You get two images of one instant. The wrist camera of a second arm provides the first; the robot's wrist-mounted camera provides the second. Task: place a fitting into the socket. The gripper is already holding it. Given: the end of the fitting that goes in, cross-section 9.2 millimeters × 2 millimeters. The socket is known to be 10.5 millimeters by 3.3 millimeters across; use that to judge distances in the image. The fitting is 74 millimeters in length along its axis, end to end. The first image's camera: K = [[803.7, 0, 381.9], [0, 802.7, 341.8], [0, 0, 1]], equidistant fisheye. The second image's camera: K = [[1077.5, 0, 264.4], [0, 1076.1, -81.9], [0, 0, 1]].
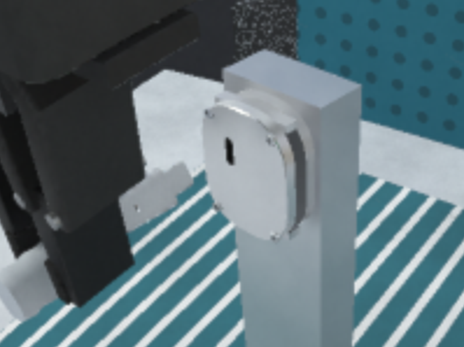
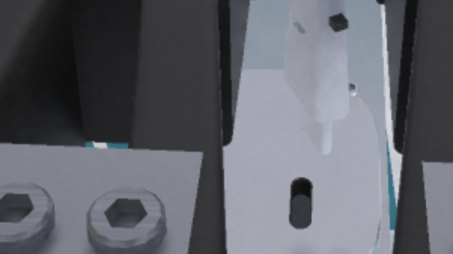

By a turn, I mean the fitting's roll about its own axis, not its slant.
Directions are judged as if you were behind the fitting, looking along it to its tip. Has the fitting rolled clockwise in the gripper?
no

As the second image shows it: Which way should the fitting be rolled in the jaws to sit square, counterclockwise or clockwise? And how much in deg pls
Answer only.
clockwise, 28.7°

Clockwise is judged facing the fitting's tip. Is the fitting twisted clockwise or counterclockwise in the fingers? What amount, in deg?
clockwise, 28.7°
